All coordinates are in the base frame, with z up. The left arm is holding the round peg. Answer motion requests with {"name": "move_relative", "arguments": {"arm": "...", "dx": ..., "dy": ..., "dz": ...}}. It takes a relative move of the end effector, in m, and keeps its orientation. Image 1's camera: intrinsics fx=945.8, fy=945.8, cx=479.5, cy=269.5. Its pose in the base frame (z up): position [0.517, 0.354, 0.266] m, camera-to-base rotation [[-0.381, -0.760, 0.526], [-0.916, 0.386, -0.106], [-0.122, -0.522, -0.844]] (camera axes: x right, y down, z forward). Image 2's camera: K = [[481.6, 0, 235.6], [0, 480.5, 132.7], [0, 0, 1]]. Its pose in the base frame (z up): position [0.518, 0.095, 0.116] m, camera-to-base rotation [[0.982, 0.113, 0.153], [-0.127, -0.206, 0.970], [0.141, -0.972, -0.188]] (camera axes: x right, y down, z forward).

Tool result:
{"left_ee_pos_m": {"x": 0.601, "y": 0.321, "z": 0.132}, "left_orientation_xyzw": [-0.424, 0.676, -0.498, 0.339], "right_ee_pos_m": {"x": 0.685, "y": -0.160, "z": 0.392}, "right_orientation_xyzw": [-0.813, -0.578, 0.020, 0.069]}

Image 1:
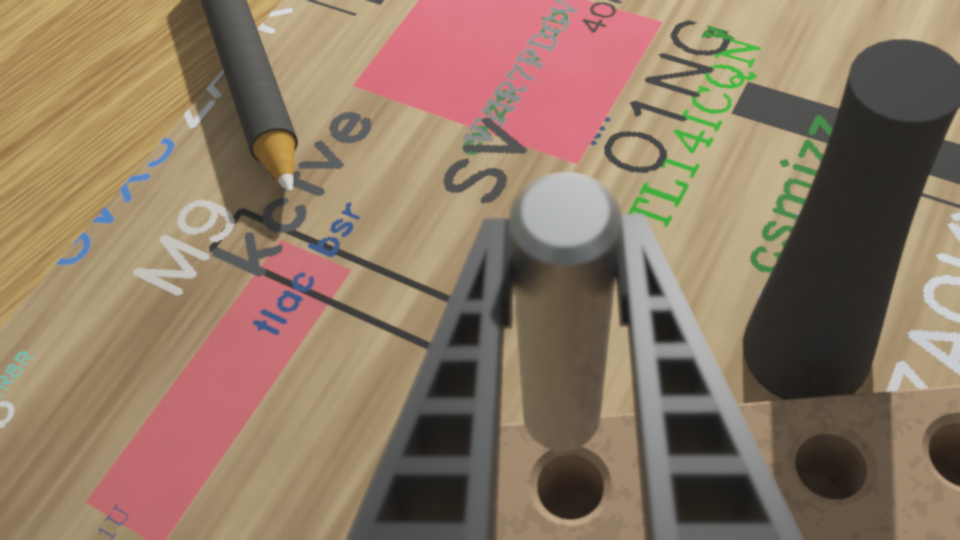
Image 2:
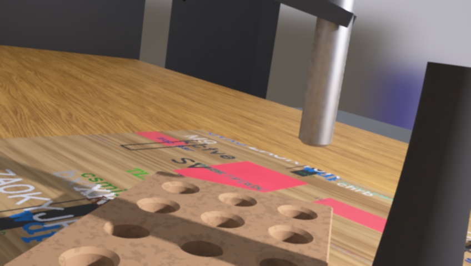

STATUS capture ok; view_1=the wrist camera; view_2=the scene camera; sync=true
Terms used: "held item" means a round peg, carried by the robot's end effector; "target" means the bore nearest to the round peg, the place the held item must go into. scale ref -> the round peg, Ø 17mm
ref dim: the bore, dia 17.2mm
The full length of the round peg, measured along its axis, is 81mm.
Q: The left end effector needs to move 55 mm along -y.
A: {"name": "move_relative", "arguments": {"arm": "left", "dx": 0.000, "dy": -0.055, "dz": 0.000}}
